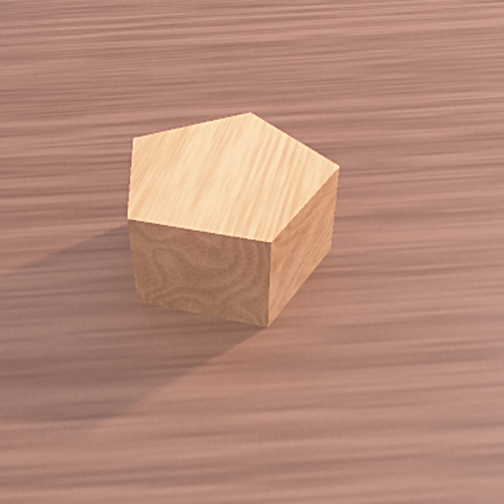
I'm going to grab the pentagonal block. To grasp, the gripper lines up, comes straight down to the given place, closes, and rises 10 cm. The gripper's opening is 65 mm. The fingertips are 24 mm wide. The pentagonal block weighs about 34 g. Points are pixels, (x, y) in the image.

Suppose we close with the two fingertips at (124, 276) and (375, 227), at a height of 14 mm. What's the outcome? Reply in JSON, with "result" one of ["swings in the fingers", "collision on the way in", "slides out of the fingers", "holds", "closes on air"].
{"result": "holds"}
